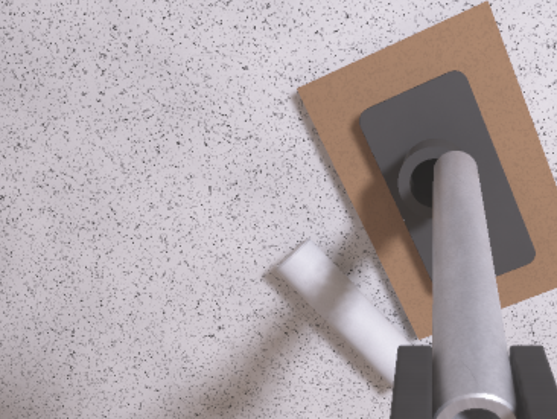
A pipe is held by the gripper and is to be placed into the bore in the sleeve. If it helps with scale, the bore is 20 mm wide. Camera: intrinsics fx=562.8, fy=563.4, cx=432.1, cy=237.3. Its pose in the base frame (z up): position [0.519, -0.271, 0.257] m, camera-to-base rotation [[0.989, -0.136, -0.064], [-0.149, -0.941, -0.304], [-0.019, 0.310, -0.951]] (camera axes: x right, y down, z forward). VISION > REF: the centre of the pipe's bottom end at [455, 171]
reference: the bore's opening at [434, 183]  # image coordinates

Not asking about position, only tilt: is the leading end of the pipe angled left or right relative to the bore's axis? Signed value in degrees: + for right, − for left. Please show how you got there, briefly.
Leading end at [455, 171]
50 mm back along its center line: [460, 234]
If it were straight, that would be at [458, 203]
The difference has a component of 2.4 px right
At about 3.22 px/mm, that's 2.4 / 3.22 = 0.7 mm
Its tail end leans asin(0.7 / 50) = 1° that way, so its leading end points left
So: -1
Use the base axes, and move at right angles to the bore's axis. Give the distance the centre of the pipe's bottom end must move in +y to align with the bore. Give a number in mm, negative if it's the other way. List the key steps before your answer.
Move right ≈ -8.1 mm, along [0.99, -0.15, 0.00]
Move down in the image ≈ 5.2 mm, along [-0.15, -0.99, 0.00]
y: -8.1 × -0.15 + 5.2 × -0.99 = -3.9 mm
So: -3.9
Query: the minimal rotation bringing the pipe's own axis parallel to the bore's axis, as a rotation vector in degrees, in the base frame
[-12, 1, 0]
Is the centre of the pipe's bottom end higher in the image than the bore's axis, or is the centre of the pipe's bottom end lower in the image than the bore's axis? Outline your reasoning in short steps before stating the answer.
Leading end at [455, 171], bore at [434, 183]
Gap along the axis ≈ 1.9 mm
Pushed straight in, it lands at [455, 170]
Its miss has a component of 13.0 px up in the image
Scale that way ≈ 2.49 px/mm
Offset = 13.0 / 2.49 = 5.2 mm
So: higher
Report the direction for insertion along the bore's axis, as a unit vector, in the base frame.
[0.00, 0.00, -1.00]
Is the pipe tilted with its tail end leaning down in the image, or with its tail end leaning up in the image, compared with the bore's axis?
down
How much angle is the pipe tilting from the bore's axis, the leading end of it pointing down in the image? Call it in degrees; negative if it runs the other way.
-12
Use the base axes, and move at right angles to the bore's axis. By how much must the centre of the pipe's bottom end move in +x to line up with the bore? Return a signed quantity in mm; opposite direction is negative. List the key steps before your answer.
Move right ≈ -8.1 mm, along [0.99, -0.15, 0.00]
Move down in the image ≈ 5.2 mm, along [-0.15, -0.99, 0.00]
x: -8.1 × 0.99 + 5.2 × -0.15 = -8.8 mm
So: -8.8
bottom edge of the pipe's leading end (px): [455, 191]
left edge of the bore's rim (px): [409, 183]
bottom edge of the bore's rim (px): [434, 207]
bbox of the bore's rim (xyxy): [409, 158, 459, 207]
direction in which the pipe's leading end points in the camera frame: [0.00, -0.50, 0.87]
